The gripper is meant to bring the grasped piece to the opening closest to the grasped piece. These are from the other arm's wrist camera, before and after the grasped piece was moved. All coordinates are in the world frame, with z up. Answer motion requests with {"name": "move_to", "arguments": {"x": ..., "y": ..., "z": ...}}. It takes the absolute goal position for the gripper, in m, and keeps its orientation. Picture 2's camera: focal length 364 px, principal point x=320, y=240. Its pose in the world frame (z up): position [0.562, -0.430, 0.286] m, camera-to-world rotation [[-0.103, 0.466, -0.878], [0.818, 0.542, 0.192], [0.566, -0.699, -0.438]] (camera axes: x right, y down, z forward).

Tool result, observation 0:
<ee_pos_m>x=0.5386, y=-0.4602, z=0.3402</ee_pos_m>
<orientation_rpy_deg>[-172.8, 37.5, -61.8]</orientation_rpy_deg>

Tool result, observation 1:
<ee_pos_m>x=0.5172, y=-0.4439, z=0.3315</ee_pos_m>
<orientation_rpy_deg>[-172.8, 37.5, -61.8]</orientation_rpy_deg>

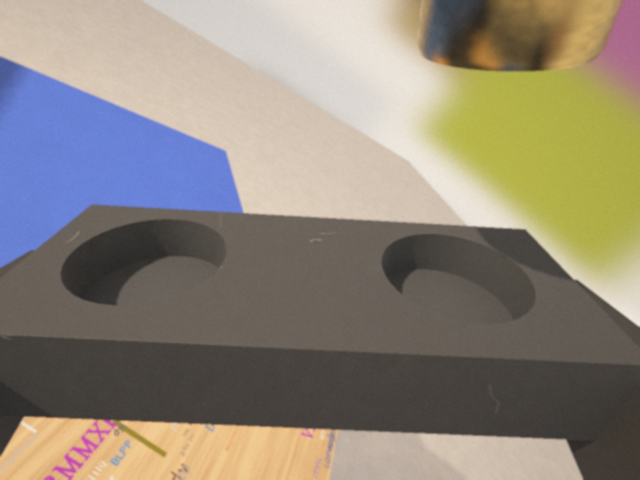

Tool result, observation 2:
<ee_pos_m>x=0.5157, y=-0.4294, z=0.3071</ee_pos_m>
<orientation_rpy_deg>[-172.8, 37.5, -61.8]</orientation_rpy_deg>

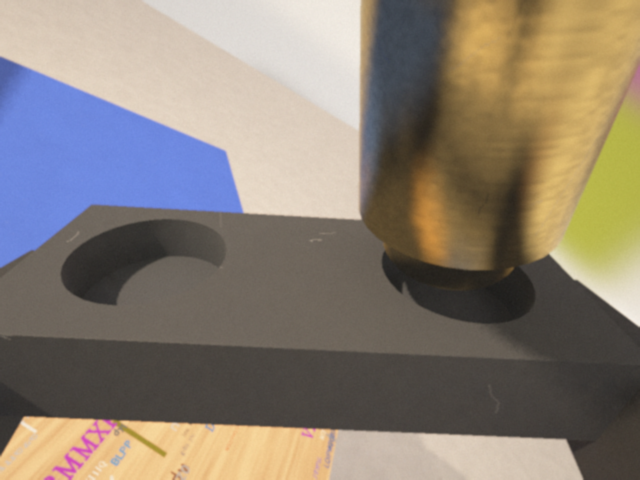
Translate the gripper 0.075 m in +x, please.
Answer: {"name": "move_to", "arguments": {"x": 0.5907, "y": -0.4294, "z": 0.3071}}

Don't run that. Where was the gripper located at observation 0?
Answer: x=0.5386, y=-0.4602, z=0.3402
